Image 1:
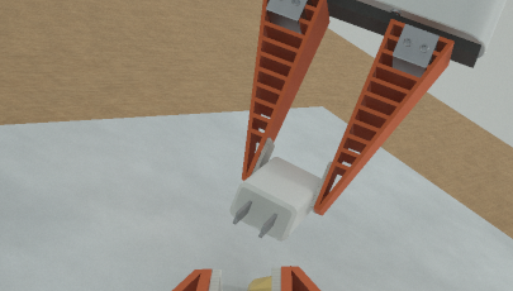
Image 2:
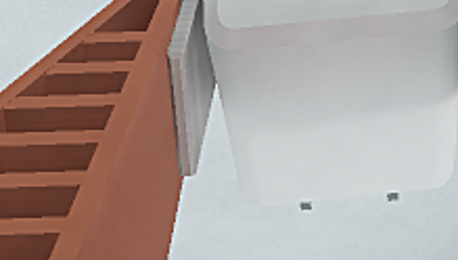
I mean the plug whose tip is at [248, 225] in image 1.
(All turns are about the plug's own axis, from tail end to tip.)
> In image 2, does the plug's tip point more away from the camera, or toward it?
away
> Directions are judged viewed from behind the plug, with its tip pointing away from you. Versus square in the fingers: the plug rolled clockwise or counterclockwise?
counterclockwise
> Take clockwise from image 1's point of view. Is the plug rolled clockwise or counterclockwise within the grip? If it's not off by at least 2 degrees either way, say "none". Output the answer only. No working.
clockwise
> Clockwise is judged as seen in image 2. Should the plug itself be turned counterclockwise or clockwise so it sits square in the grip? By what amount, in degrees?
clockwise, 5 degrees
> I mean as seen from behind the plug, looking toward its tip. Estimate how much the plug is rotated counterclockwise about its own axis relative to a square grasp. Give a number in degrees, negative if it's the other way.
+5
